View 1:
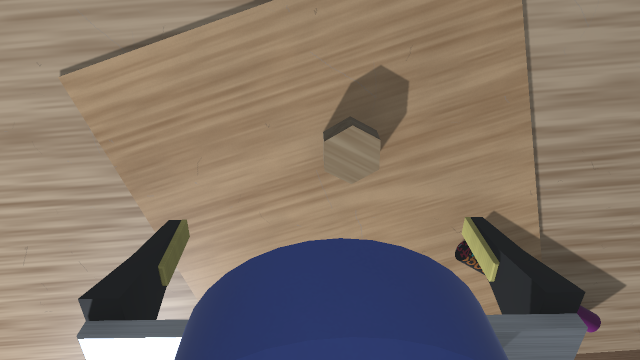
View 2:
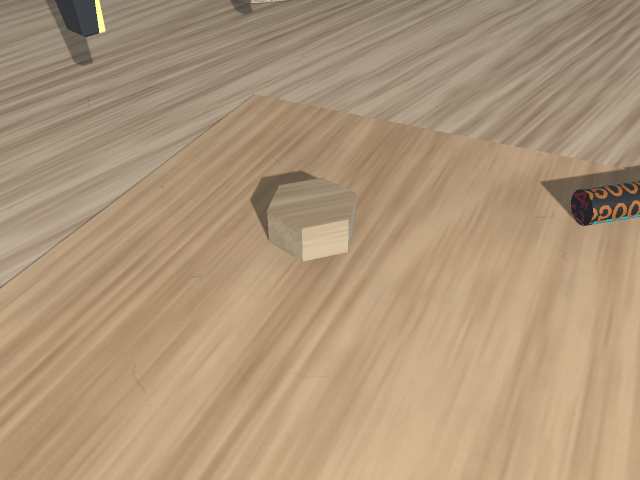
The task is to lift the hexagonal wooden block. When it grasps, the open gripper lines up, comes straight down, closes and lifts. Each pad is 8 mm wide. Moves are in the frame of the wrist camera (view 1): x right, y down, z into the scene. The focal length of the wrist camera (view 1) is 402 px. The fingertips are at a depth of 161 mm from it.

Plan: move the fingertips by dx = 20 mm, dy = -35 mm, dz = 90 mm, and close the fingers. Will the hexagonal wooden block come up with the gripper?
Yes
